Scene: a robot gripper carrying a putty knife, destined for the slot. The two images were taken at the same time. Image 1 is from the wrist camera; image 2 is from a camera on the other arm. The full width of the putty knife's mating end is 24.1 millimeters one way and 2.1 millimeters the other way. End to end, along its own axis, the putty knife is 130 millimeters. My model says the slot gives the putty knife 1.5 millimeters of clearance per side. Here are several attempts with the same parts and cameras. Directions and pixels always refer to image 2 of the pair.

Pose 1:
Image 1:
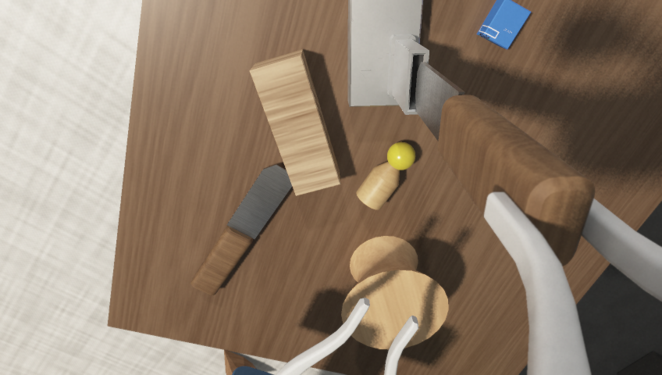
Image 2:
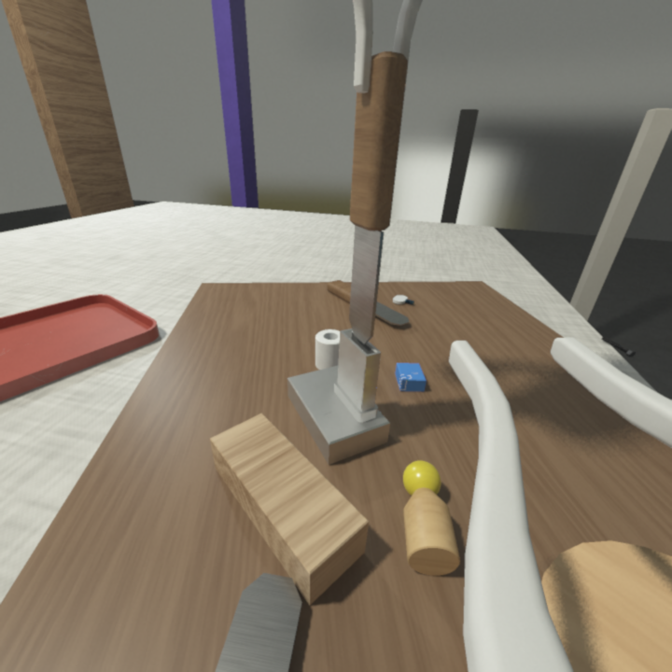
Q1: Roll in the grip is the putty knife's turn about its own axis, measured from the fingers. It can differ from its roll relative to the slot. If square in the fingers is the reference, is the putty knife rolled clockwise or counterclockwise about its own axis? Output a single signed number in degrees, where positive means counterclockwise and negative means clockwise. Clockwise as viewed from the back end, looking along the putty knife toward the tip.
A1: 0

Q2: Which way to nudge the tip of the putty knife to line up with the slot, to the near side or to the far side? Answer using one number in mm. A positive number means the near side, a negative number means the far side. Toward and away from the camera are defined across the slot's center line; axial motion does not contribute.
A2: 0.0

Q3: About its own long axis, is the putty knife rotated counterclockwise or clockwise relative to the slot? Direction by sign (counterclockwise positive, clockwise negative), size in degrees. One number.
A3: 0
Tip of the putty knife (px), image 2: (359, 339)
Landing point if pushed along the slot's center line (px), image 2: (359, 341)

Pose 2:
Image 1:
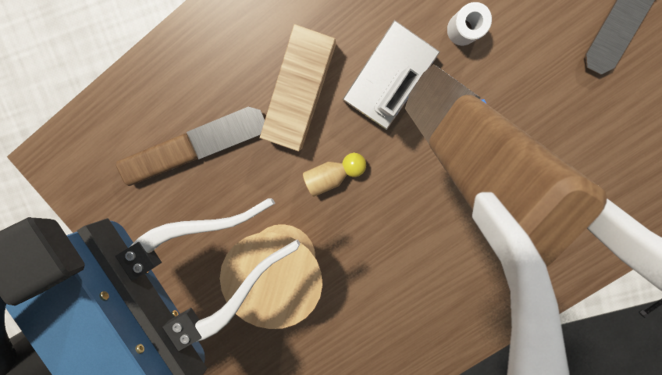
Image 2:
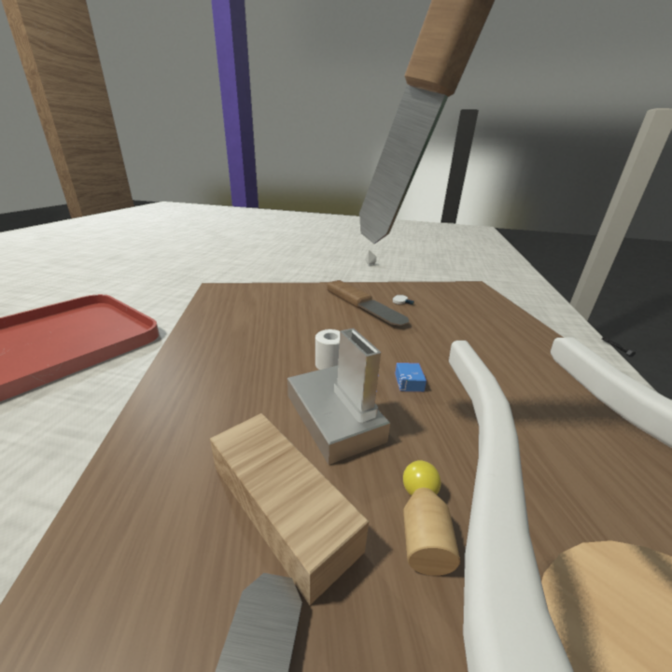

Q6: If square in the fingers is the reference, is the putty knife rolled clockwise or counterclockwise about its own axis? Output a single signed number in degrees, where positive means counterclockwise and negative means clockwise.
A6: -30

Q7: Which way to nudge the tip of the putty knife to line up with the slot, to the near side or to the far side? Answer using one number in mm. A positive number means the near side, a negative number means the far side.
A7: 0.0

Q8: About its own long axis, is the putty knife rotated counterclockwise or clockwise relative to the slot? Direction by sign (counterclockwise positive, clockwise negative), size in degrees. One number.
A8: 4
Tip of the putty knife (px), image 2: (367, 238)
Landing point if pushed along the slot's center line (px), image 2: (359, 341)

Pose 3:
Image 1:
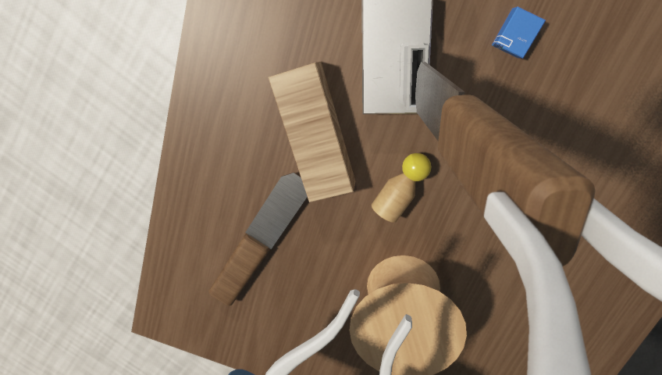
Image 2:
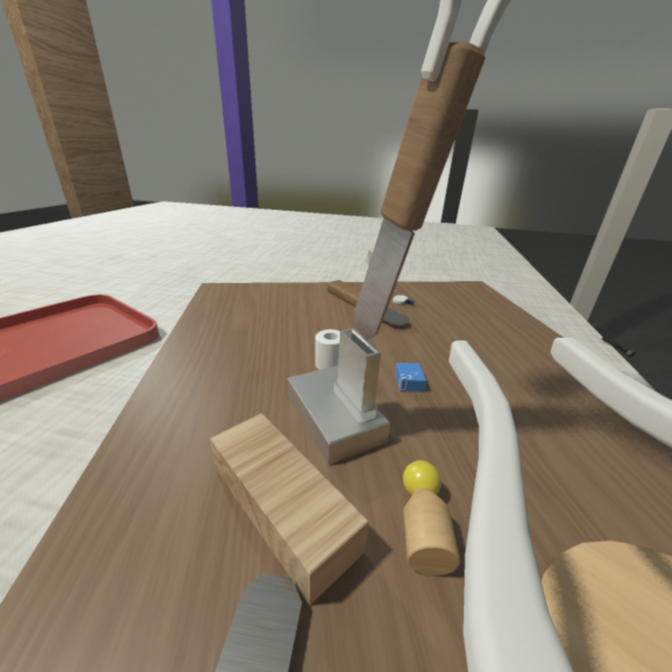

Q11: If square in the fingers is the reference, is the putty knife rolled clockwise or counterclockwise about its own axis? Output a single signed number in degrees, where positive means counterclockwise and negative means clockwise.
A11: 0

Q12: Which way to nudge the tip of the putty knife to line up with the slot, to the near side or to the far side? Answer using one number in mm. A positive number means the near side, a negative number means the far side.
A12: -2.1

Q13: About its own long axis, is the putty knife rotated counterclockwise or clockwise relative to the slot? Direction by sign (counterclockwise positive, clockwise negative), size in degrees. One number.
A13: -1
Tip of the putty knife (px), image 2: (361, 333)
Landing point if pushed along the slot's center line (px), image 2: (360, 343)

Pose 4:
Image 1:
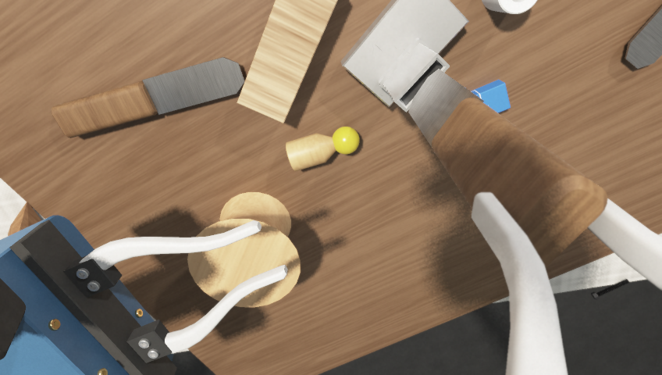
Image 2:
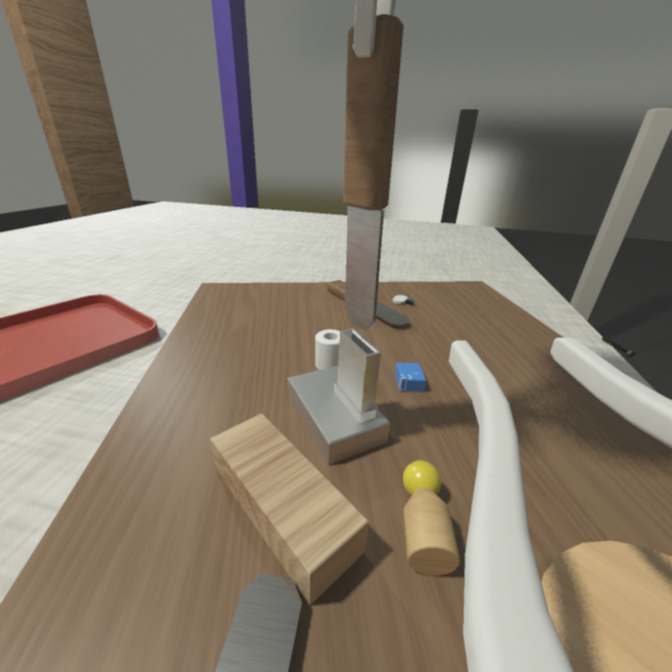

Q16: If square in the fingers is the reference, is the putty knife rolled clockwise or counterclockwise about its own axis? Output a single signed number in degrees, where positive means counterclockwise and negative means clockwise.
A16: -32

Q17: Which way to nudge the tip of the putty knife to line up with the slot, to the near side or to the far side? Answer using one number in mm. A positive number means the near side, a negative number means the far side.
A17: -2.4

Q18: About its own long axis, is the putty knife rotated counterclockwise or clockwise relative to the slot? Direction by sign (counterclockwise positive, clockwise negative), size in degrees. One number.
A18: 10
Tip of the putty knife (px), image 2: (358, 326)
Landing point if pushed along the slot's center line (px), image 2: (357, 343)

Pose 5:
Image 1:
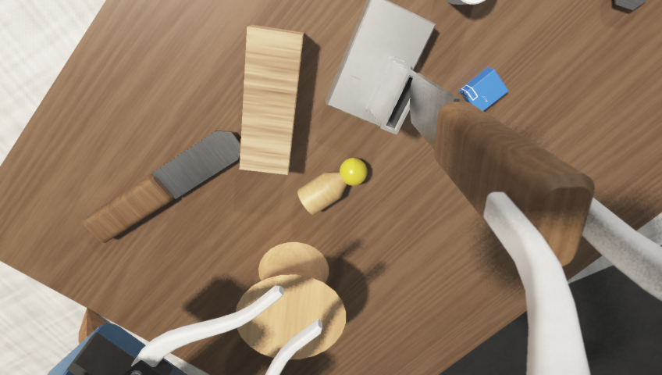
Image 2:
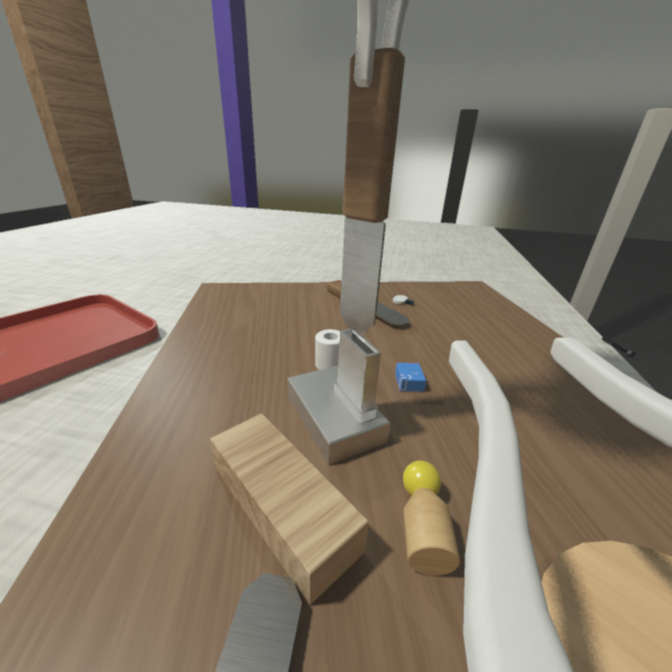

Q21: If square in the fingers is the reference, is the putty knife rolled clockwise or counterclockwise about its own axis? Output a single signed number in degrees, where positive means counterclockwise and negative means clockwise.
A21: 0

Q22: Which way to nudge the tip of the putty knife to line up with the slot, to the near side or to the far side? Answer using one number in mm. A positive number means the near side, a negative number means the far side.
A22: 5.8

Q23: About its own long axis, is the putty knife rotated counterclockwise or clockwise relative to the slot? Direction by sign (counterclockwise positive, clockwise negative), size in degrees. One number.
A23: 24
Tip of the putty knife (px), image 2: (356, 330)
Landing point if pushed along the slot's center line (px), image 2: (355, 336)
